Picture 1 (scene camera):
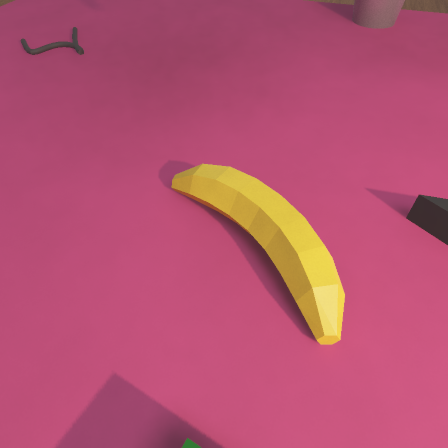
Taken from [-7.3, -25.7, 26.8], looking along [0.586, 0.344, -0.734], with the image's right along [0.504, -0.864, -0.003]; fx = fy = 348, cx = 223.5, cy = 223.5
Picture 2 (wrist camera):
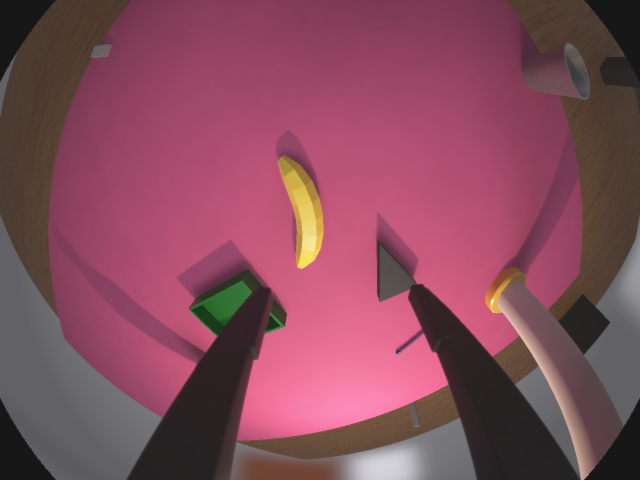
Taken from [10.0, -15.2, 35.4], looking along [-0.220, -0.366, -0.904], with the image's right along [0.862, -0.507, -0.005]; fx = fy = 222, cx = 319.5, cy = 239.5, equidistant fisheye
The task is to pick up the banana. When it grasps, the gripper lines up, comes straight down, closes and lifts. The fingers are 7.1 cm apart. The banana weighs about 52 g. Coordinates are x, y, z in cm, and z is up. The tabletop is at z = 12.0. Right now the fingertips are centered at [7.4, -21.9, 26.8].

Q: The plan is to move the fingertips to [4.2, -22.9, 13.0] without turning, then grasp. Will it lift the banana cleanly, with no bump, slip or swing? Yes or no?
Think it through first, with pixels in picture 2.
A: Open fingertips: [279, 232] and [343, 231]
Their height above the table: 1.0 cm
Way in: clear.
The fingers overlap it by 1.6 cm from their tips.
Width at the pads: 2.9 cm
Once gripped, the pads press on it head-on.
Weight: about 52 g
Center of mass: [304, 216], 1.8 cm horizontally from the middle of where it's gripped
The pads can hold that.
Answer: Yes
